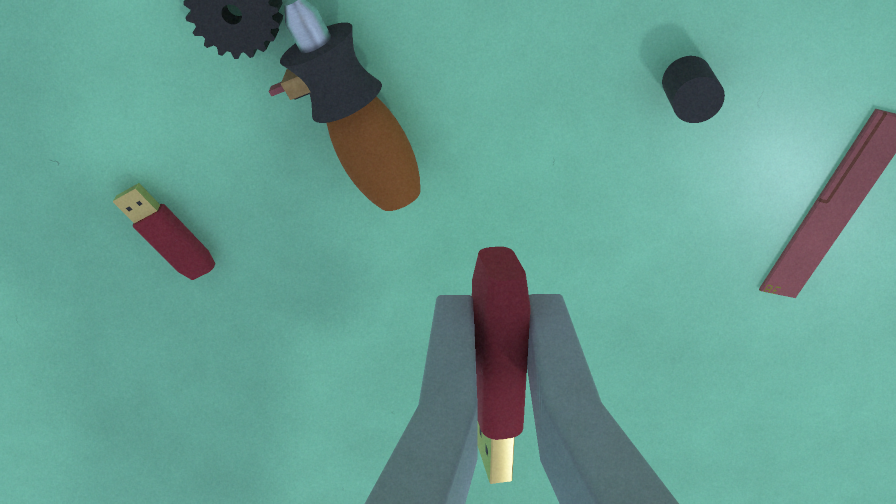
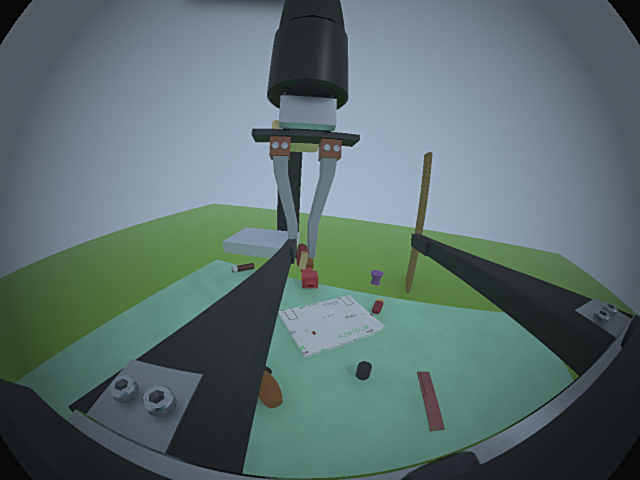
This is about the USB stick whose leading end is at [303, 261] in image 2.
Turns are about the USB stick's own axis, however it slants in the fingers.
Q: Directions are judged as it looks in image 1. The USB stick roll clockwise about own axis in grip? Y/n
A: no
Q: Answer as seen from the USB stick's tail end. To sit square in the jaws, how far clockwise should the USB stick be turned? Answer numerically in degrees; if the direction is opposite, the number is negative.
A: 11
